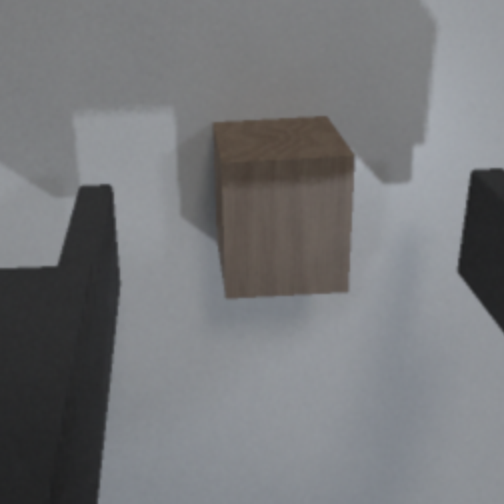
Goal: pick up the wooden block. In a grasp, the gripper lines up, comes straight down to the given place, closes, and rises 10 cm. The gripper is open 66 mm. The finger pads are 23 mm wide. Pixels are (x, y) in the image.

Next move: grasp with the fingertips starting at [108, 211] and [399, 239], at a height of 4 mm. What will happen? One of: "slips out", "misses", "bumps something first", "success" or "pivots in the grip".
success
